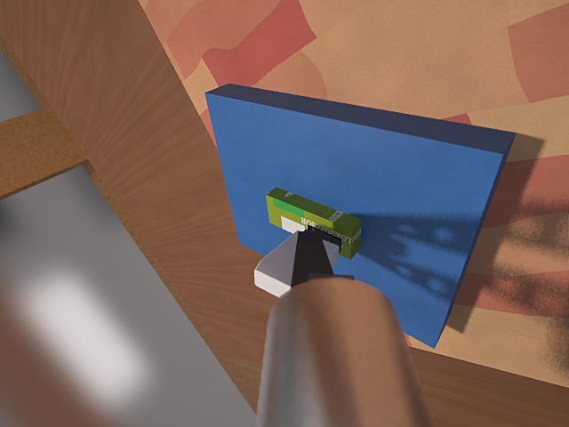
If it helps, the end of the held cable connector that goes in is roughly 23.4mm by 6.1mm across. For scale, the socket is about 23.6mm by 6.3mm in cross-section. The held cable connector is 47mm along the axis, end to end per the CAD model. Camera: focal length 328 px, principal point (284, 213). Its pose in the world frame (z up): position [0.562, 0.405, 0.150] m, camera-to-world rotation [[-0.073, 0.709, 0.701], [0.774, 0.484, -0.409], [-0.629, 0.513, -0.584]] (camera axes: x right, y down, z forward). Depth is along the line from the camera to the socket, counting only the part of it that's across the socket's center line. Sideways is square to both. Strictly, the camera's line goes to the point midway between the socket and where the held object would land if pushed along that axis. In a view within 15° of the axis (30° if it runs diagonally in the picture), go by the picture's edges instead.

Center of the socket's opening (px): (324, 235)
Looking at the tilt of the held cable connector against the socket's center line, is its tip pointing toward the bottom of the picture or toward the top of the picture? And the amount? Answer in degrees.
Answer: 0.8° down
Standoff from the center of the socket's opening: 3.2 mm
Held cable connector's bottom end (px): (323, 239)
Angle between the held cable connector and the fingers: 32.2°
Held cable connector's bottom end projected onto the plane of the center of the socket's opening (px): (326, 236)
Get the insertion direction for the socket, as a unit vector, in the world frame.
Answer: [0.00, 0.00, -1.00]
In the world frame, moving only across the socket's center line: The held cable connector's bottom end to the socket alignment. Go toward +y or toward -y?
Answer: -y
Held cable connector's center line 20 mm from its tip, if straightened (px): (302, 260)
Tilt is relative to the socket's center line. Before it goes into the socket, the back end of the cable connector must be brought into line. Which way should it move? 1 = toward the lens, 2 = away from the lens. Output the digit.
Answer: 2
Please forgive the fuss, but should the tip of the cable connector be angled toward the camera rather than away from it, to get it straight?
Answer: Yes
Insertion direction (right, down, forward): [0.63, -0.51, 0.58]
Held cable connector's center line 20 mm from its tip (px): (304, 257)
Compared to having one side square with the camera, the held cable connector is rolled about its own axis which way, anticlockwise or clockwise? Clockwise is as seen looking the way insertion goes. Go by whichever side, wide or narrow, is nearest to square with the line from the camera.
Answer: Anticlockwise
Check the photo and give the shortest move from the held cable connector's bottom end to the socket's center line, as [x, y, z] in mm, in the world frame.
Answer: [0.3, -1.5, 0.0]
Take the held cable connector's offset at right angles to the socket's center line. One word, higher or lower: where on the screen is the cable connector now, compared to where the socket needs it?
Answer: lower
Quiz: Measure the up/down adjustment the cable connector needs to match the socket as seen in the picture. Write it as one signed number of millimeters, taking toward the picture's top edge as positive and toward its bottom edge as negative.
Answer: +1.3 mm
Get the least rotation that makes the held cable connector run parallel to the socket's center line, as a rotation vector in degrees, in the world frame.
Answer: [3, 10, 0]
